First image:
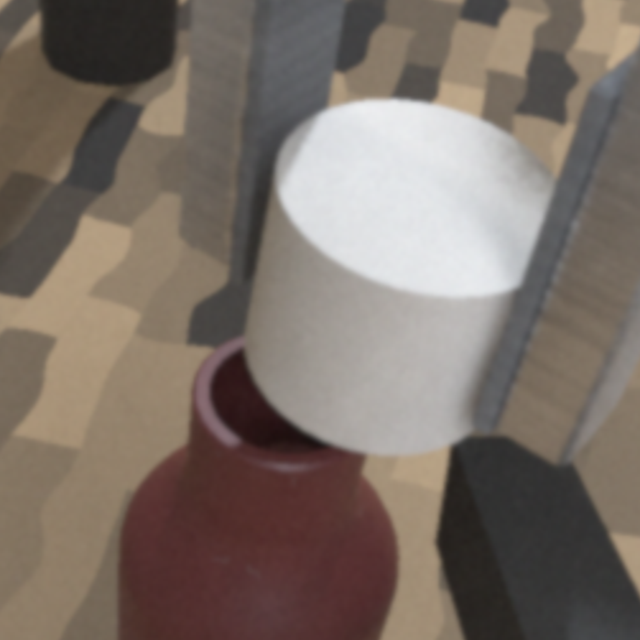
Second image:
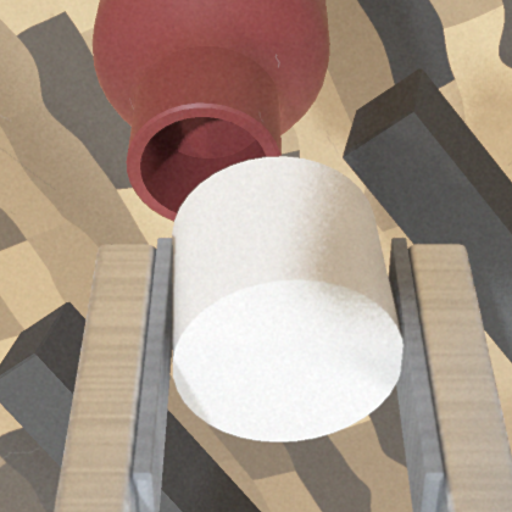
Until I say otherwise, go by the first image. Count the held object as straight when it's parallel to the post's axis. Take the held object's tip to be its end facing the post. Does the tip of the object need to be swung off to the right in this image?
Yes.
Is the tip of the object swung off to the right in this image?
No.
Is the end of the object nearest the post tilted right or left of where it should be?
left
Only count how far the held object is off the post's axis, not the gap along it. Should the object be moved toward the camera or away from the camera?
away from the camera
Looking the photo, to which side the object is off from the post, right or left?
Right
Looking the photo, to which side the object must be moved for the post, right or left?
Left
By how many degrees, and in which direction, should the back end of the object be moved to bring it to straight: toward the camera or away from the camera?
2.4°, away from the camera
